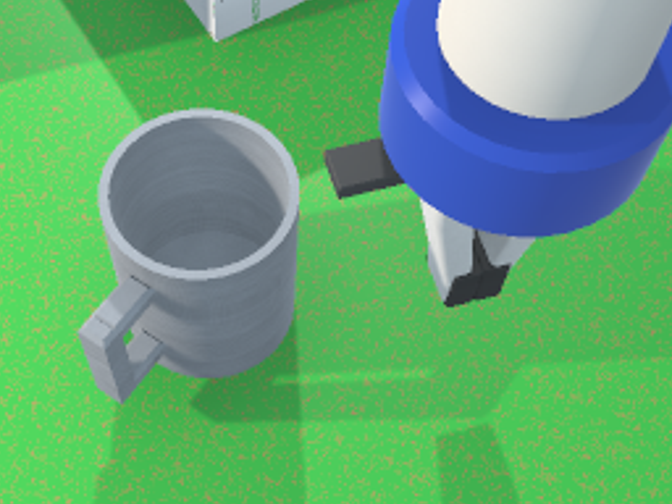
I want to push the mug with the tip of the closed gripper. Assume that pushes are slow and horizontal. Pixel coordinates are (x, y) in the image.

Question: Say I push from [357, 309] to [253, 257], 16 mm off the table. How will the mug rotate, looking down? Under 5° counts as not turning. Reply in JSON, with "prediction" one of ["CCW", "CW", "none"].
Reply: {"prediction": "CCW"}

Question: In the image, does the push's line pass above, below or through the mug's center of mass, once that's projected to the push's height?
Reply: Above it

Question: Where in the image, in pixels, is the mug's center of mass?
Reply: [196, 270]

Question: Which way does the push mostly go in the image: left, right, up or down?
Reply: left
